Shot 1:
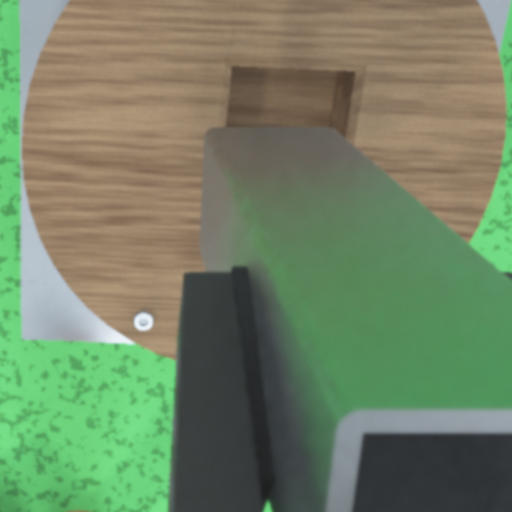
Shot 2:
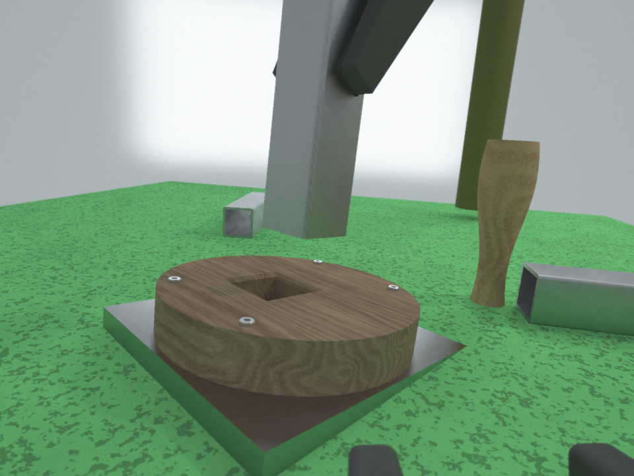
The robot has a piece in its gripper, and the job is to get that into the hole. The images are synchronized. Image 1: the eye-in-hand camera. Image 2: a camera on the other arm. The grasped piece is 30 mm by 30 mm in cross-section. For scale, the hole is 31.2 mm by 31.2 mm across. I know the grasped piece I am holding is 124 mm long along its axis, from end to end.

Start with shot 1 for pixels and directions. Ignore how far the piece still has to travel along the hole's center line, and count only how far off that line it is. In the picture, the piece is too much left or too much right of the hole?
Too much left

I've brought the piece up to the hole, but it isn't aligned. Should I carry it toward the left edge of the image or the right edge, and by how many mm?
The right edge, 9 mm

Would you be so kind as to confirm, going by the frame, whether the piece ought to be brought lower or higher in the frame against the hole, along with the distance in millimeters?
Higher, 8 mm

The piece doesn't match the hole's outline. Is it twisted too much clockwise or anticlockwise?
anticlockwise

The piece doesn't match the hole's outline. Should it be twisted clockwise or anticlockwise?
clockwise
